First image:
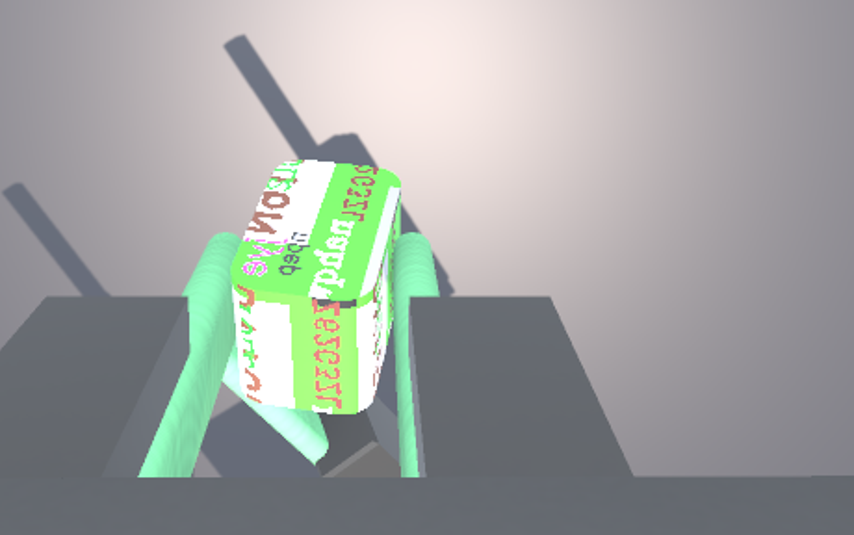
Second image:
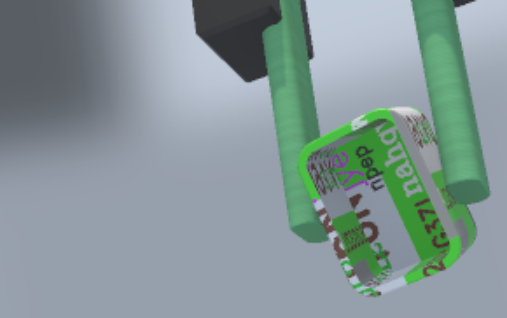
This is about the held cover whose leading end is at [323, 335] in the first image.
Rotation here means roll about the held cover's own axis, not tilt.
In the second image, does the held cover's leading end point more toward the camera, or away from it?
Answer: toward
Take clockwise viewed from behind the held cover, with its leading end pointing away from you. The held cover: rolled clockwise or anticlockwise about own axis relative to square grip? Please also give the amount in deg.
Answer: clockwise, 10°
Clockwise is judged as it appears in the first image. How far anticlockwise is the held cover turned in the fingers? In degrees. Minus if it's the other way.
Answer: -10
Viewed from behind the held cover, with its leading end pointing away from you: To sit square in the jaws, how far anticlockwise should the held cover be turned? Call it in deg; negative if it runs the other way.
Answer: 10
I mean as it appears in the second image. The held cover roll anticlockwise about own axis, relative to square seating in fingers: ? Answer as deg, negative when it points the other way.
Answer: 10
